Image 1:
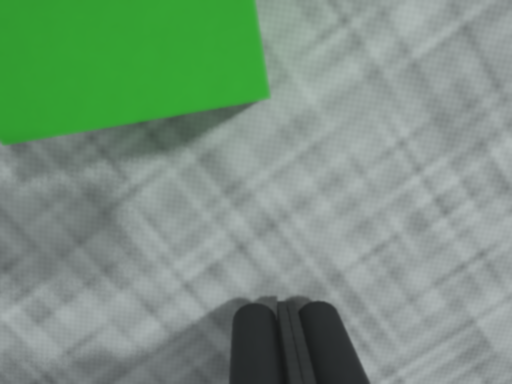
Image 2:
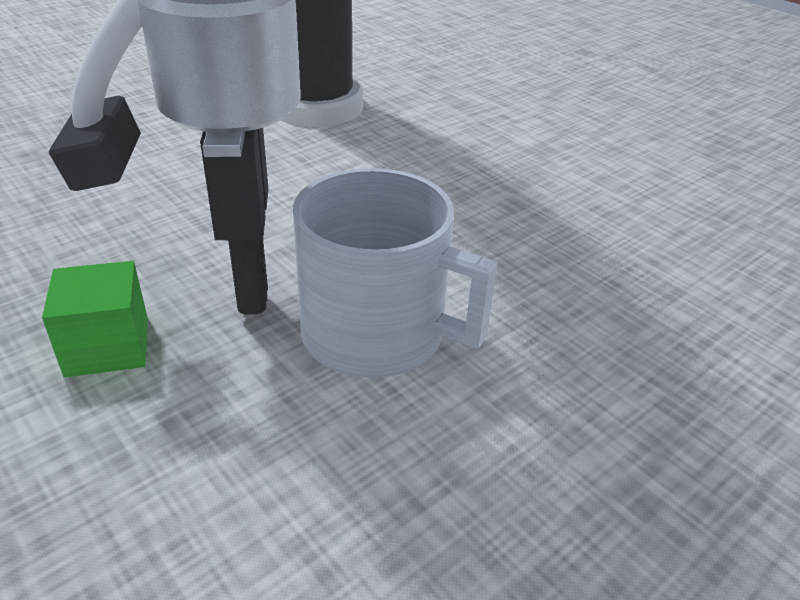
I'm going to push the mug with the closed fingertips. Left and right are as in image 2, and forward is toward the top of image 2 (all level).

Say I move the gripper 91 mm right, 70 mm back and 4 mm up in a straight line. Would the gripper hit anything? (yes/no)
yes
